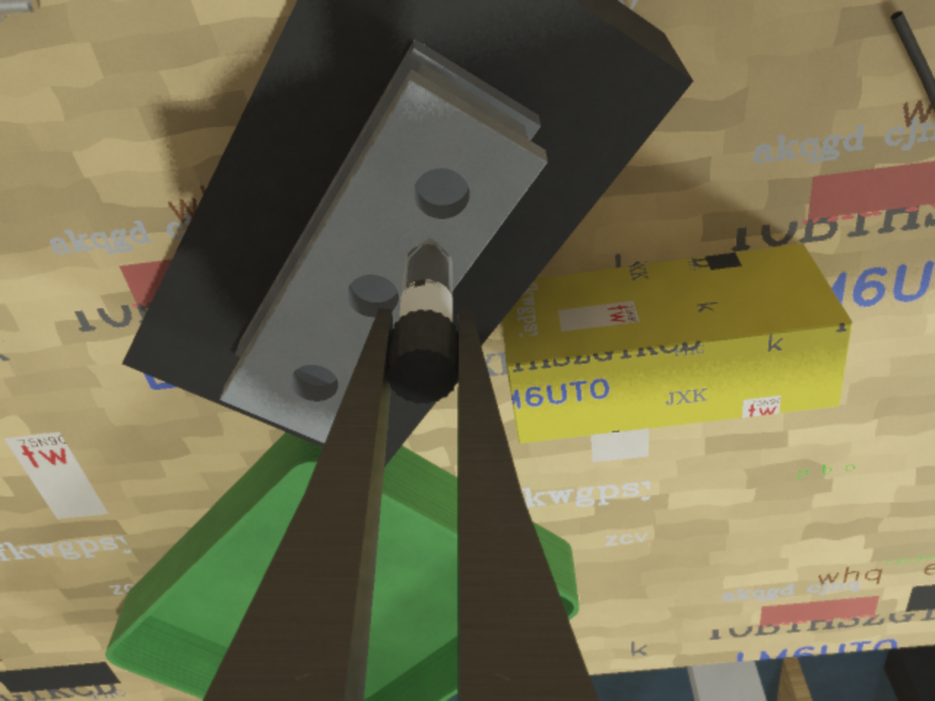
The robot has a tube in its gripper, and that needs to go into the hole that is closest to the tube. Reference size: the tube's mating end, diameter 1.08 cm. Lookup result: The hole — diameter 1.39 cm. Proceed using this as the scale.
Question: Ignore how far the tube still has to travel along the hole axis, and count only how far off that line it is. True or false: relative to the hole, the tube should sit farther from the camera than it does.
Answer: False

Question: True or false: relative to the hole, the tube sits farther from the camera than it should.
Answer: True

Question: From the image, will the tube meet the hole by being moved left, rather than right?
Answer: No

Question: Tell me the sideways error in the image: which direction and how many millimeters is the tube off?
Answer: Left, 2 mm

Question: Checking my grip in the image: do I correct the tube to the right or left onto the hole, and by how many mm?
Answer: Right, 2 mm
